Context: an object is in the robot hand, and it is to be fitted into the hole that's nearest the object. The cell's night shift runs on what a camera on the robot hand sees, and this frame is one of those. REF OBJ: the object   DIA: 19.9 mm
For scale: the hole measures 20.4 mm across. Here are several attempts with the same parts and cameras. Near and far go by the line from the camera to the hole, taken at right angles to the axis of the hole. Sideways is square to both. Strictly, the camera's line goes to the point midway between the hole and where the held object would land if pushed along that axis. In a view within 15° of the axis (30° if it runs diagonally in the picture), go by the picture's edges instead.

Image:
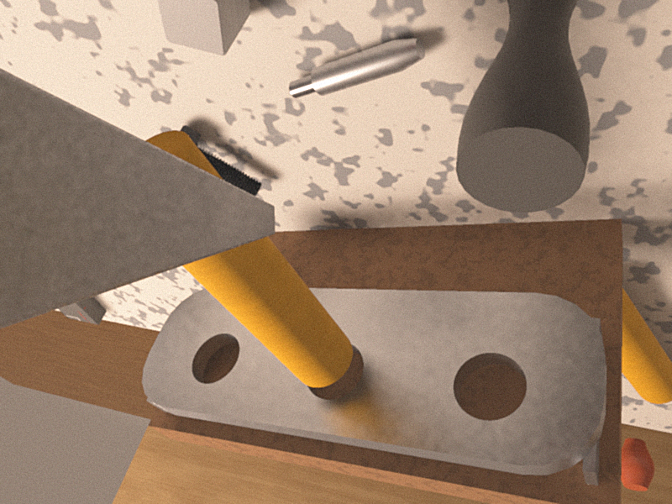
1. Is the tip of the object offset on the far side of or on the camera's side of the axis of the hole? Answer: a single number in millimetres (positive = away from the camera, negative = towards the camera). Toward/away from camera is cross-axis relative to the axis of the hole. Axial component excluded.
0
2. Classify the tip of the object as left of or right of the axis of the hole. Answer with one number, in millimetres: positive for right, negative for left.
0
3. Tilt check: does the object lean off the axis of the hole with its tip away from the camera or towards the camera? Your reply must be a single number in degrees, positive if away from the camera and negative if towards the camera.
0
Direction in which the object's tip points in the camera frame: [0.39, 0.59, 0.71]

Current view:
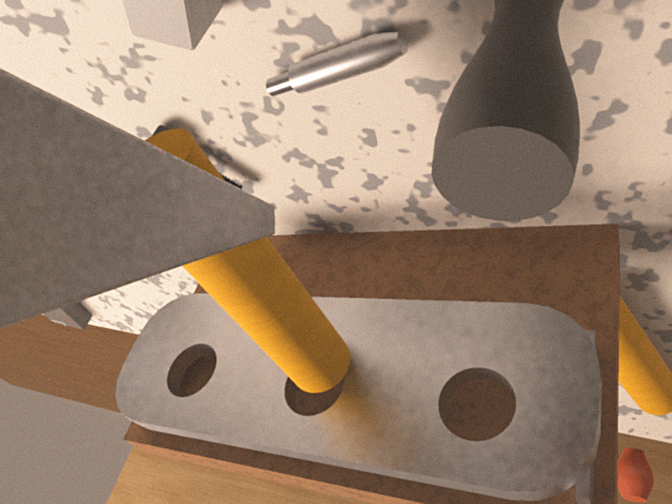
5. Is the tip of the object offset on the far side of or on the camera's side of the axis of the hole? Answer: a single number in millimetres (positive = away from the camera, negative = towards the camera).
3
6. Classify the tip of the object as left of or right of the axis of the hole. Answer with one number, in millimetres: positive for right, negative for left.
6
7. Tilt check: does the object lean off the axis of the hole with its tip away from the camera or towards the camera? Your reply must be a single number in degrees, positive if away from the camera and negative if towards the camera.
-1
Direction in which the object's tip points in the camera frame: [0.38, 0.61, 0.69]

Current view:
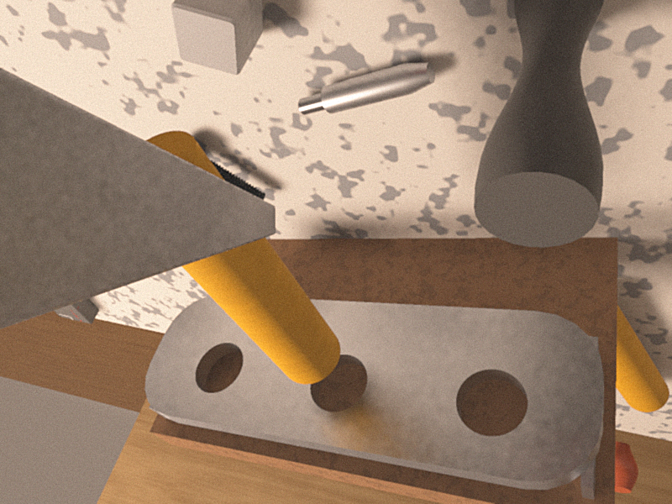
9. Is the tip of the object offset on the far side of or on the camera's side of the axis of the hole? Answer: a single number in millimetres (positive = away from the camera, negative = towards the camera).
5
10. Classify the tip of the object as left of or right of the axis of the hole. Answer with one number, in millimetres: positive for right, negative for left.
-1
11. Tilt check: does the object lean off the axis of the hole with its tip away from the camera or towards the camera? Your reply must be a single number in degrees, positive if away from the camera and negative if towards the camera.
2
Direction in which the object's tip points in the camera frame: [0.34, 0.58, 0.74]

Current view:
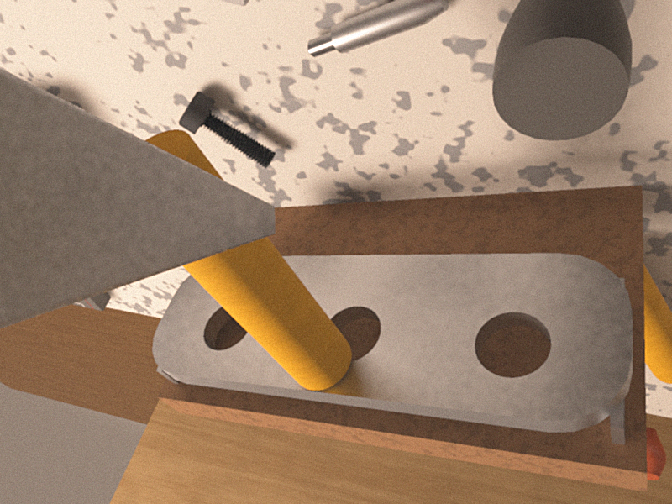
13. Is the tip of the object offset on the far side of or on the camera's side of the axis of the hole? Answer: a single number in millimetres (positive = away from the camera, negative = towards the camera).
-2
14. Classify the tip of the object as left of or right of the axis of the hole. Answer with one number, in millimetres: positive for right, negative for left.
-12
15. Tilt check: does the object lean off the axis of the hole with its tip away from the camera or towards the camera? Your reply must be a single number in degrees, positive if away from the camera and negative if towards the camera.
0
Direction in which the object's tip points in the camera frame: [0.39, 0.60, 0.70]

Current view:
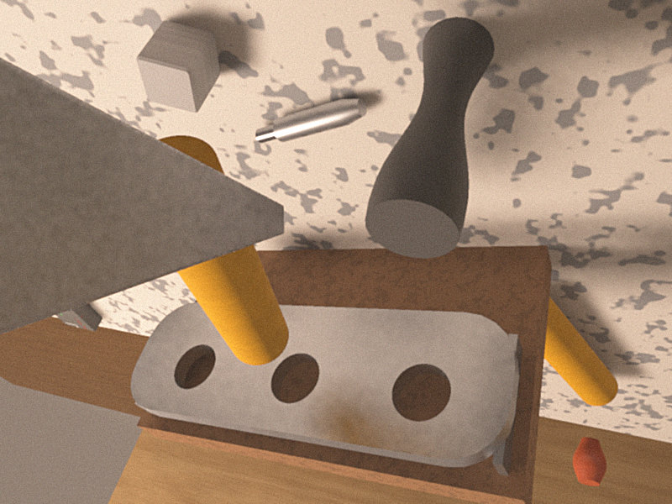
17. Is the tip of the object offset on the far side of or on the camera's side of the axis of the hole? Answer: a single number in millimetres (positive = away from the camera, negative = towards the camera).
-2
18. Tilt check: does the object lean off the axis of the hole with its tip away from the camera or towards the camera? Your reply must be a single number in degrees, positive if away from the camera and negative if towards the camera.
19
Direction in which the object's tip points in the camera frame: [0.09, 0.51, 0.86]

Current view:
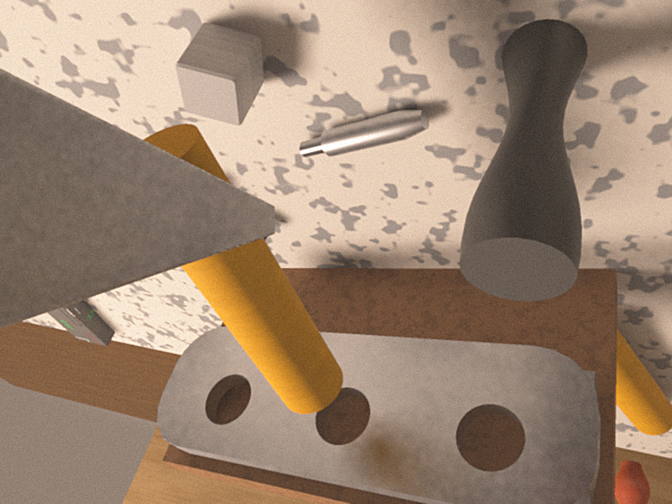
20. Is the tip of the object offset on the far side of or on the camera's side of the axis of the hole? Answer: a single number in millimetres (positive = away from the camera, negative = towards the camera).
-3
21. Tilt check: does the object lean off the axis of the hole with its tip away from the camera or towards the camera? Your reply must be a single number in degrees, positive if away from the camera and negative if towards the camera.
-5
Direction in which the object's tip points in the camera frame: [0.35, 0.70, 0.62]
